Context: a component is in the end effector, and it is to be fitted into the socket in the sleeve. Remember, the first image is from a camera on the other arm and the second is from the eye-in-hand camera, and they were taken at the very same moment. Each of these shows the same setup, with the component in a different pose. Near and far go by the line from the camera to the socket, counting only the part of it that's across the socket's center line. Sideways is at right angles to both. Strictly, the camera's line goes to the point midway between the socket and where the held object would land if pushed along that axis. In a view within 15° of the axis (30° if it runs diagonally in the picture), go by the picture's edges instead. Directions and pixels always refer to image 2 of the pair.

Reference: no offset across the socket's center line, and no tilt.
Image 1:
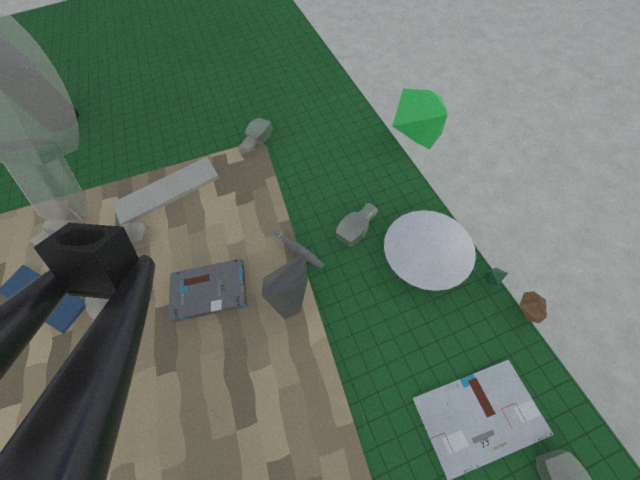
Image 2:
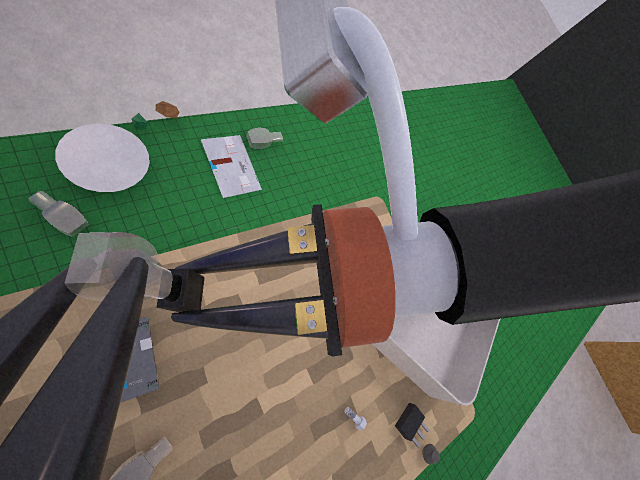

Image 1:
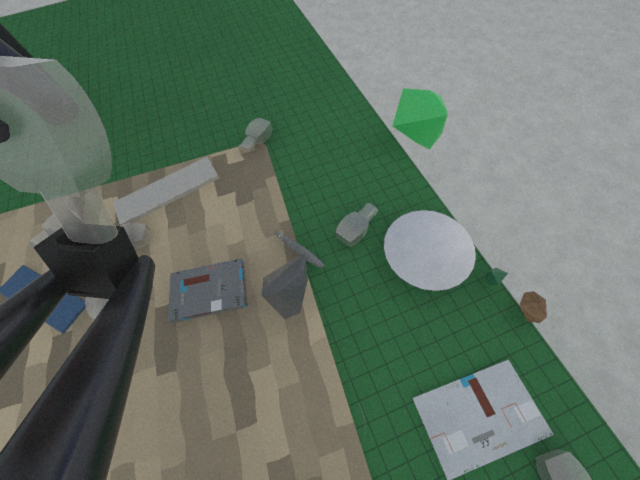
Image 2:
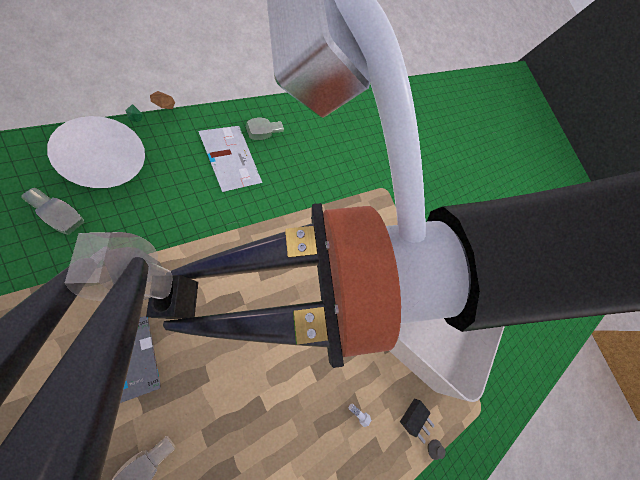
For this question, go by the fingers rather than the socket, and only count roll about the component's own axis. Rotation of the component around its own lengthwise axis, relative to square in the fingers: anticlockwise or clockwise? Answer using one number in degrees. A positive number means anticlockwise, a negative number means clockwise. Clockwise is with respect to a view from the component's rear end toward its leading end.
0

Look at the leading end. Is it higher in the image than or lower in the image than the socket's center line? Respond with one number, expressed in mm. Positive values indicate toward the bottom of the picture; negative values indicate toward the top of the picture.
-5.4

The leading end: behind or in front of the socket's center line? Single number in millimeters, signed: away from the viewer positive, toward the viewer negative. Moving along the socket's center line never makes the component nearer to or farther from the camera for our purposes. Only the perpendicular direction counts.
1.2

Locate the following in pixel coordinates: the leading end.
(163, 284)

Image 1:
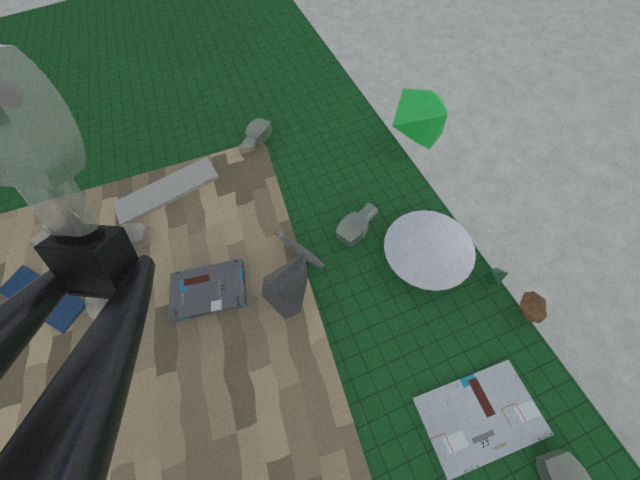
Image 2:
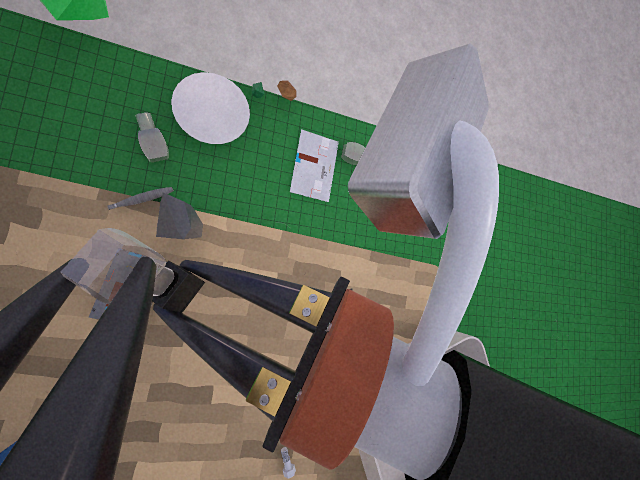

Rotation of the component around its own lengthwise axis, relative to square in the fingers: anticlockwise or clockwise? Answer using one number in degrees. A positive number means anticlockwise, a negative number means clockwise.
-32

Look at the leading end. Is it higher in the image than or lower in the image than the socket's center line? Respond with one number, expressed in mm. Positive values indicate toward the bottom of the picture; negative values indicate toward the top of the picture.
-0.1

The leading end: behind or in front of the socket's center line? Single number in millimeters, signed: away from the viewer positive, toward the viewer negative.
-0.1

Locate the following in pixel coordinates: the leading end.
(162, 282)

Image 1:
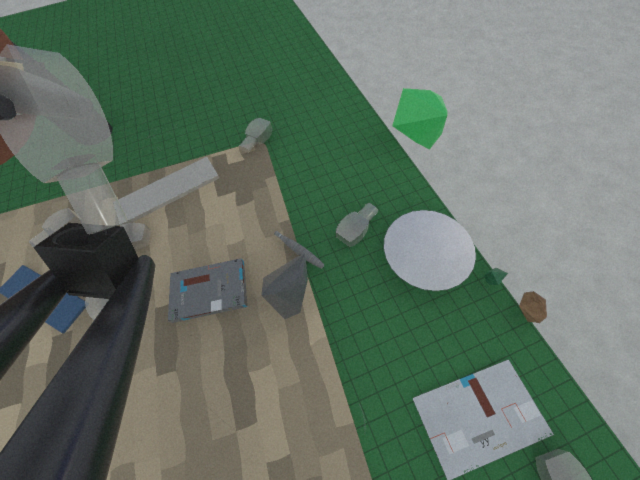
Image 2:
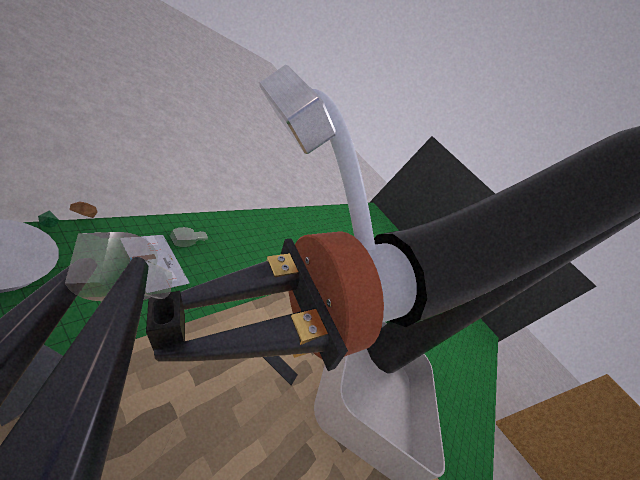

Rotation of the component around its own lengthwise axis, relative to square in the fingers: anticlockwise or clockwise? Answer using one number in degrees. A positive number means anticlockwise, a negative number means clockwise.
1

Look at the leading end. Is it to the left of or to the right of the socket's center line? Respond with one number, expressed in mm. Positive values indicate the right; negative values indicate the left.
2.8

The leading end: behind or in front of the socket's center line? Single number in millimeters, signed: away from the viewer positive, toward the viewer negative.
11.8

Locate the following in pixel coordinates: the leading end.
(163, 284)

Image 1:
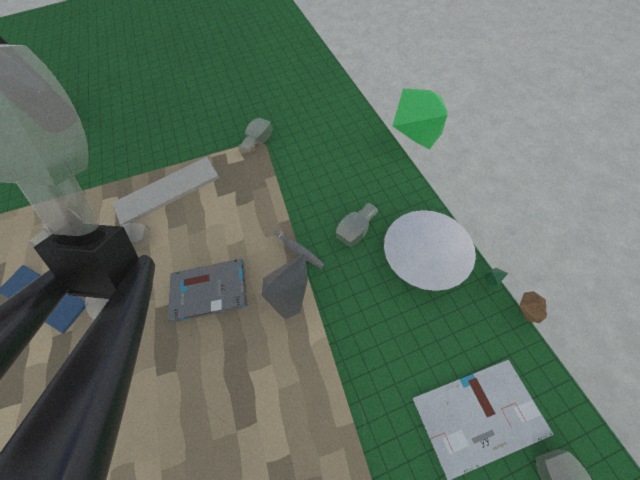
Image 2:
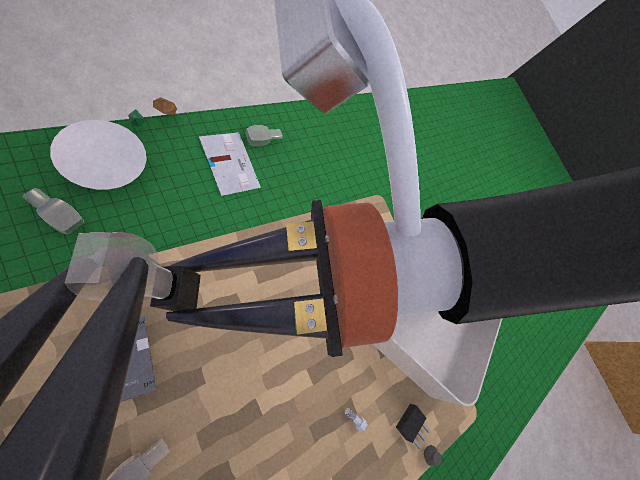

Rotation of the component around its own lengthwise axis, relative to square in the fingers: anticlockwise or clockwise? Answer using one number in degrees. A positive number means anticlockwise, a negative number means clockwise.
0

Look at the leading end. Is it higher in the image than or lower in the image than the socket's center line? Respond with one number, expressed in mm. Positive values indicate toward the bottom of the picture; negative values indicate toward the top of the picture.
0.0

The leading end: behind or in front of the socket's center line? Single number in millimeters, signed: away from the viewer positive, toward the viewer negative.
0.0

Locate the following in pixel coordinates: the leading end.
(163, 284)
